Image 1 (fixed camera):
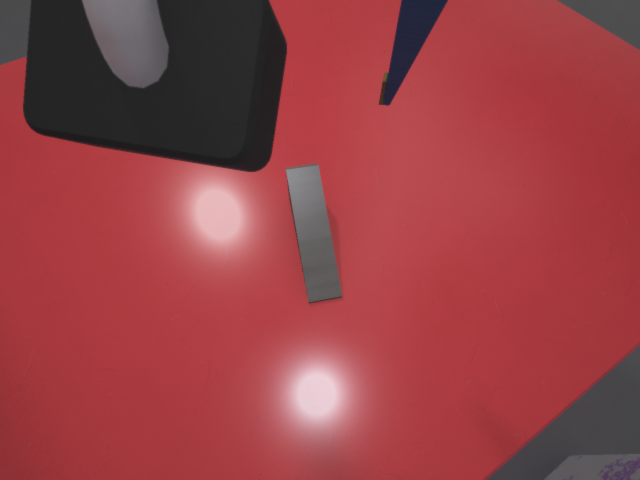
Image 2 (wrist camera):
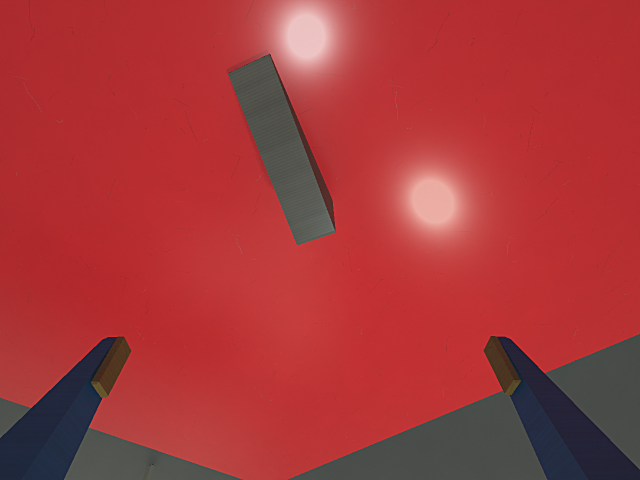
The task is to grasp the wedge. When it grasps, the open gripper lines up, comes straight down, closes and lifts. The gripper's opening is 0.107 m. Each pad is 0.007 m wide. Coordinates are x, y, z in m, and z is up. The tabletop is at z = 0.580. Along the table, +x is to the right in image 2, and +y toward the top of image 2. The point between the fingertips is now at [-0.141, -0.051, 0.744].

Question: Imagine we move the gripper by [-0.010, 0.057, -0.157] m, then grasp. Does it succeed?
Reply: No.

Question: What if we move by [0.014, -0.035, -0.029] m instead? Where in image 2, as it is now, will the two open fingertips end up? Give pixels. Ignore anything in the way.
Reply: [219, 337] and [466, 337]

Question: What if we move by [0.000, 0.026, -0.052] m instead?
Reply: [168, 184] and [448, 187]

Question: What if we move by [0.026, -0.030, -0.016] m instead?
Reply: [240, 355] and [510, 355]
